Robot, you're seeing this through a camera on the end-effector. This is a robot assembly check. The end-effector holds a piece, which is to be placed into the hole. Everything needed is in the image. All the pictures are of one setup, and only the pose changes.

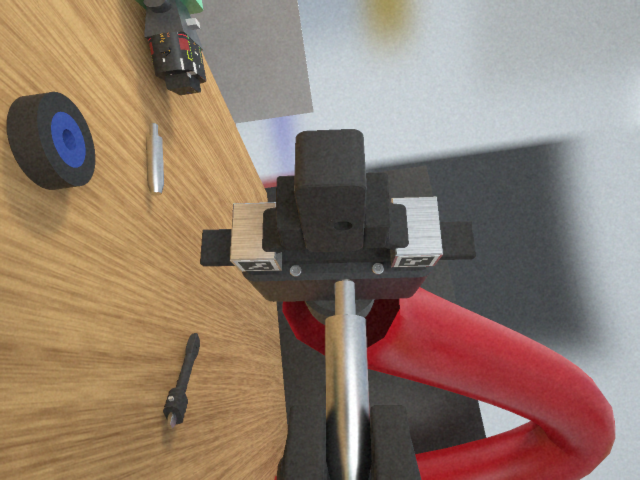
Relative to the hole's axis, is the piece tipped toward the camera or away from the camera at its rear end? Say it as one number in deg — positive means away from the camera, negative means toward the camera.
-1
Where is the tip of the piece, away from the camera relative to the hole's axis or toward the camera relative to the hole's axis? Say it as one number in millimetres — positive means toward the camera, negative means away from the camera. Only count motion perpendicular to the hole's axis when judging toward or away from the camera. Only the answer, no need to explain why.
3.8
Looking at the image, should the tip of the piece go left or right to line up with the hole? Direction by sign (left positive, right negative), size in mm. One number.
0.0
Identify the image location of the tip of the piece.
(344, 281)
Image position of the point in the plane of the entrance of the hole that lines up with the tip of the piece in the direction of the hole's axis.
(342, 219)
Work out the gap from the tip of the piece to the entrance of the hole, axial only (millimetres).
19.3 mm

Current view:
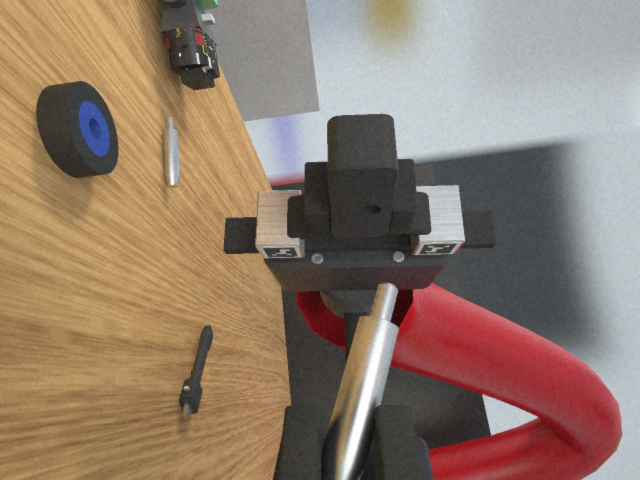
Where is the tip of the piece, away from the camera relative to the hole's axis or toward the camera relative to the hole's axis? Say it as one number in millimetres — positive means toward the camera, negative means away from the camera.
5.4
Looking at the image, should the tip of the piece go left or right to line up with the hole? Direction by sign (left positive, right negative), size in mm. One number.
3.7
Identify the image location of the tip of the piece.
(388, 285)
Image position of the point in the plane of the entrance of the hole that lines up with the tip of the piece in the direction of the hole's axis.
(382, 200)
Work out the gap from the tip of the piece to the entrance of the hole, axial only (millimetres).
26.8 mm

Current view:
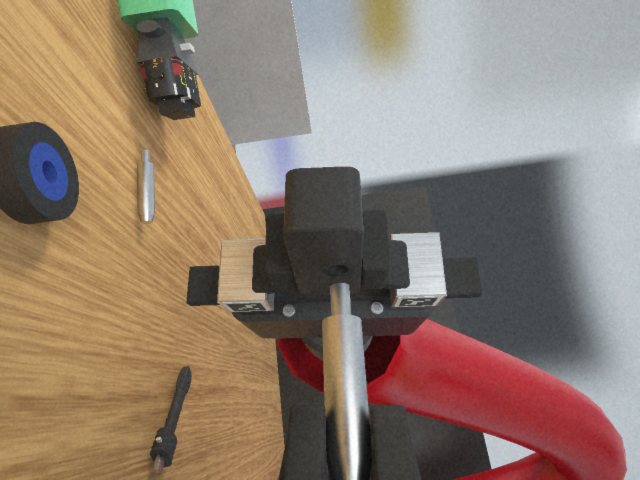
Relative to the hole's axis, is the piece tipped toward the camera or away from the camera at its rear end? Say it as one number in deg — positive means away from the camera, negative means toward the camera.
-3
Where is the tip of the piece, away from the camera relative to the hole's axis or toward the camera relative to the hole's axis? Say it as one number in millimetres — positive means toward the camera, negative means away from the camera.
-3.7
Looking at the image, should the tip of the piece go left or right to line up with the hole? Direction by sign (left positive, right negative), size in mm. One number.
0.3
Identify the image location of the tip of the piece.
(339, 284)
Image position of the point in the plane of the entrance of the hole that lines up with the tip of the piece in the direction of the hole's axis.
(339, 274)
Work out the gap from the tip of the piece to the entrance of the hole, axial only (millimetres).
2.9 mm
